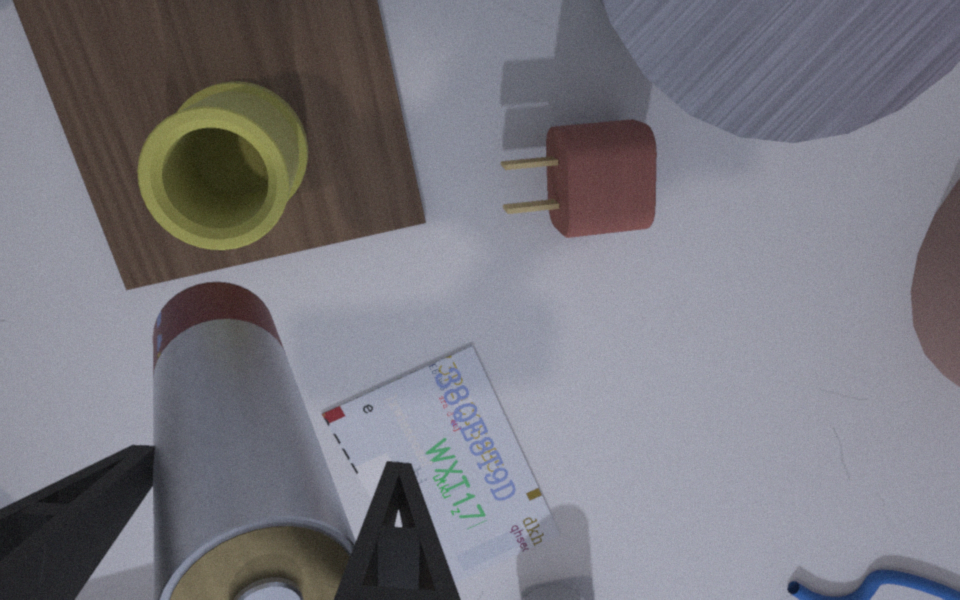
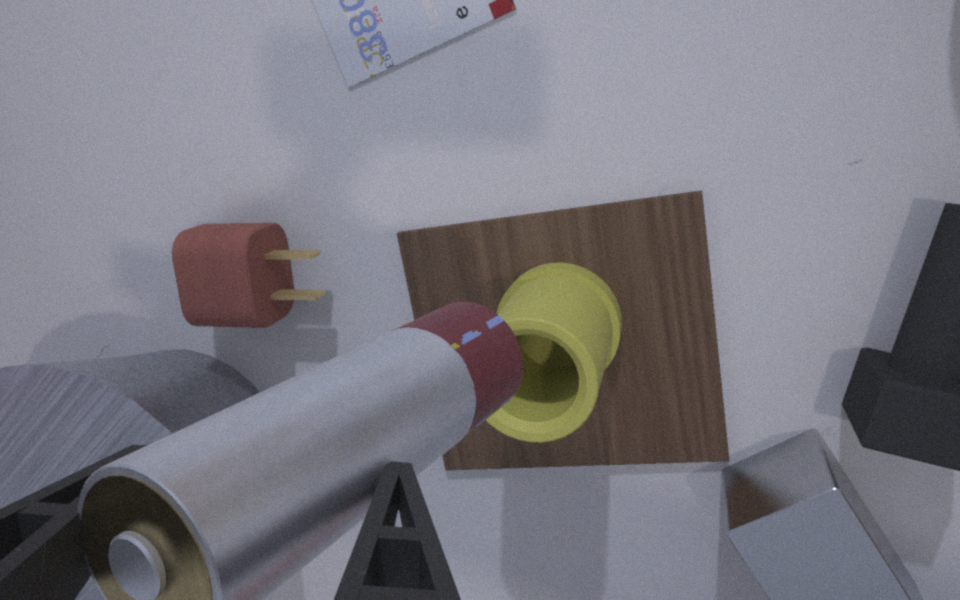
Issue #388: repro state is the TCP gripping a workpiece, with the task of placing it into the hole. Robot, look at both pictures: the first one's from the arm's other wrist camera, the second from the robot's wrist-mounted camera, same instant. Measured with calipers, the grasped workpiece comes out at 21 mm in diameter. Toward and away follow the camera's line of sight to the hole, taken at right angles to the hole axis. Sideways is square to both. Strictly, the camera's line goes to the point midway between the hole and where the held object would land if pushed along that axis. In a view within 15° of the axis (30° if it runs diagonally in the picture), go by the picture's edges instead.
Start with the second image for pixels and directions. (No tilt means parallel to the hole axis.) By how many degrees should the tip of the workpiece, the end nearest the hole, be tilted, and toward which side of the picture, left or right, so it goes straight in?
12° to the left

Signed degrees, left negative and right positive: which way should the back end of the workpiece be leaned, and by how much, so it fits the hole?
+12°

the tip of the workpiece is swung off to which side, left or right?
right

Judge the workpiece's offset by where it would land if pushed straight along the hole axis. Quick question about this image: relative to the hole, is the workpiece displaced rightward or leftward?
It's displaced leftward.

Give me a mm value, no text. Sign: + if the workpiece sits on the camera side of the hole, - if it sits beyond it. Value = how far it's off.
16.7
